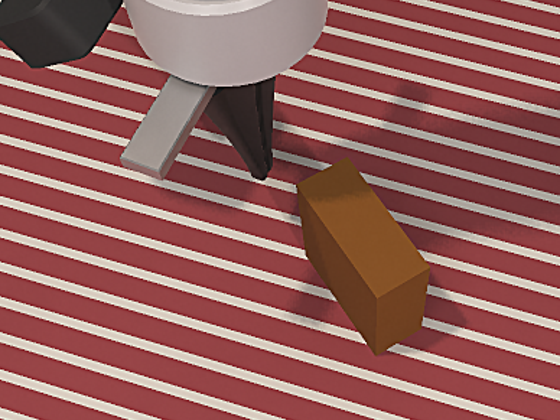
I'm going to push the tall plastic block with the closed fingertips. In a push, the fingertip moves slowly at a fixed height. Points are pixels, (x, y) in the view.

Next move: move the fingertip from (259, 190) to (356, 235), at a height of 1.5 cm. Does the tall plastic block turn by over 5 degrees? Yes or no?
Yes
